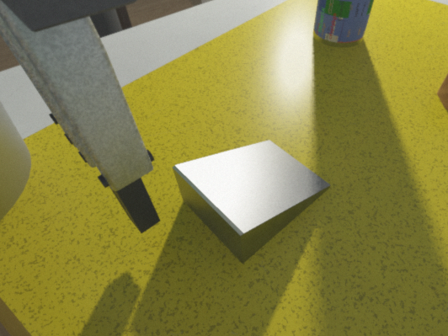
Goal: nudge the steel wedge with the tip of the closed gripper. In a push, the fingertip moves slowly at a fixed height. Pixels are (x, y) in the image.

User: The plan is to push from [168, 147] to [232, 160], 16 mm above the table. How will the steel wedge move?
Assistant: It slides, and turns clockwise by about 10° (seen from above).
